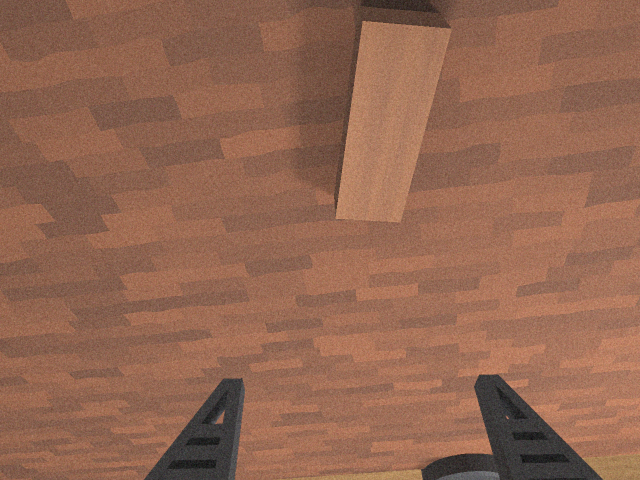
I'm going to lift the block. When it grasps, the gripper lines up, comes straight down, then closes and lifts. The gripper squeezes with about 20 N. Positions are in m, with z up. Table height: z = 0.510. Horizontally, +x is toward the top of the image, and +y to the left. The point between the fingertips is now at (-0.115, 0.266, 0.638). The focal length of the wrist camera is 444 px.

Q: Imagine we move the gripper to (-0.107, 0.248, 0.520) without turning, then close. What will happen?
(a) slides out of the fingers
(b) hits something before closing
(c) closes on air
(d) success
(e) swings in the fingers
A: d
